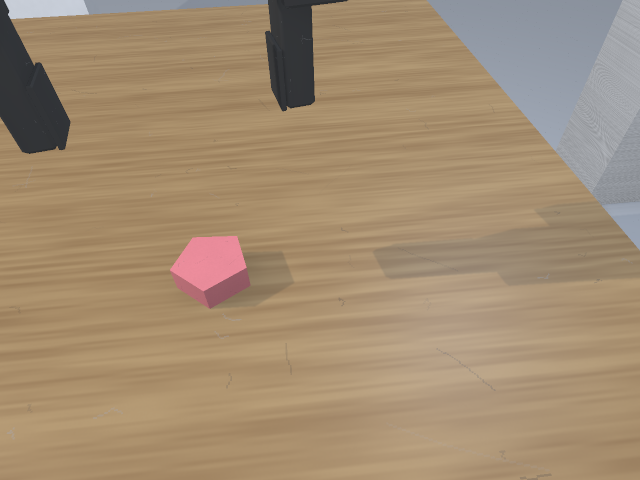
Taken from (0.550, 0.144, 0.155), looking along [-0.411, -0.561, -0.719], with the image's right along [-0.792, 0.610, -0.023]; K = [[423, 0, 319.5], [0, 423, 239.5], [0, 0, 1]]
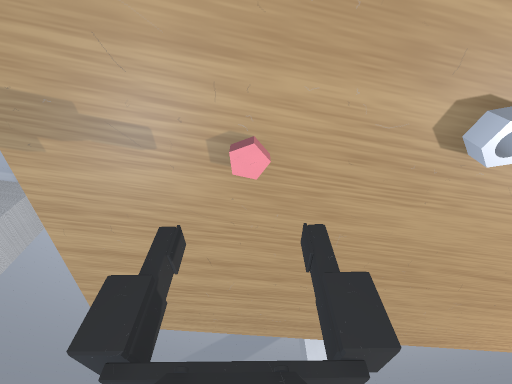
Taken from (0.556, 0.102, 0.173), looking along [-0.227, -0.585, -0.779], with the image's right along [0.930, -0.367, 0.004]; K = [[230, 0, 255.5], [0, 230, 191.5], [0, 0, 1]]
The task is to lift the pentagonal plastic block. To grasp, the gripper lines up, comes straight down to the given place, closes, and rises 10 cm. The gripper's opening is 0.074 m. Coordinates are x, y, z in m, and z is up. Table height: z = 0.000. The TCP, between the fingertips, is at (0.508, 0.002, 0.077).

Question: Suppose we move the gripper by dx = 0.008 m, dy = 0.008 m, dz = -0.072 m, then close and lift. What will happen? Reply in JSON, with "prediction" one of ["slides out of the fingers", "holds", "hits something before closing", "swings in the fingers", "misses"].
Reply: {"prediction": "holds"}

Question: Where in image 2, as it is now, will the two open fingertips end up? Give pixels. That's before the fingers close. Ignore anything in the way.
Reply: (207, 160) and (295, 159)

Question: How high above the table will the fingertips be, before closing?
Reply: 0.005 m
